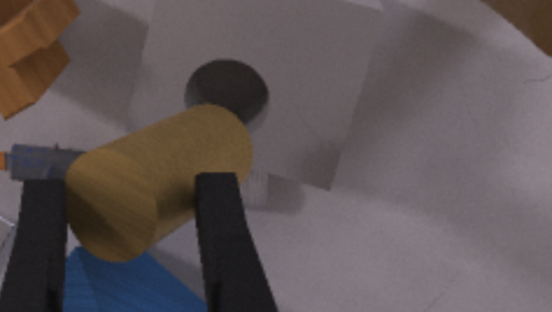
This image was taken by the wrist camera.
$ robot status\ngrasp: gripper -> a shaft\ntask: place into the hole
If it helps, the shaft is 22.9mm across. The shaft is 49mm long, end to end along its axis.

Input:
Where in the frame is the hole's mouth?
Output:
[226, 99]
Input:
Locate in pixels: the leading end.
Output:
[211, 148]
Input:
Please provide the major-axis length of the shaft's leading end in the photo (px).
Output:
93 px
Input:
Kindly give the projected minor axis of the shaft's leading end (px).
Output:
78 px
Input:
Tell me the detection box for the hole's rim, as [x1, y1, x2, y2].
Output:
[184, 59, 269, 139]
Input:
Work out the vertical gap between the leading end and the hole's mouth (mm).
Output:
21 mm
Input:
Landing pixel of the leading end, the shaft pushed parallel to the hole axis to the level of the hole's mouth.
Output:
[217, 117]
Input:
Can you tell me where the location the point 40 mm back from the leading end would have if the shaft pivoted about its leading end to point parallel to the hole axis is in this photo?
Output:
[195, 228]
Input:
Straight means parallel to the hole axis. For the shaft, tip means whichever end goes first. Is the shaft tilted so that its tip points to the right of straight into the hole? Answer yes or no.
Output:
yes
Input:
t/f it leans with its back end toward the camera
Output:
true
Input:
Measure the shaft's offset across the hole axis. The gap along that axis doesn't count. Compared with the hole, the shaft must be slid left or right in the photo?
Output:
Right
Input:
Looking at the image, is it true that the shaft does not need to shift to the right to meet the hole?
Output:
No
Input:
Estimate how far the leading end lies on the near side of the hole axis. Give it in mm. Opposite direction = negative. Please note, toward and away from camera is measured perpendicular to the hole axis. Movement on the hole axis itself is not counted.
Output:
-6
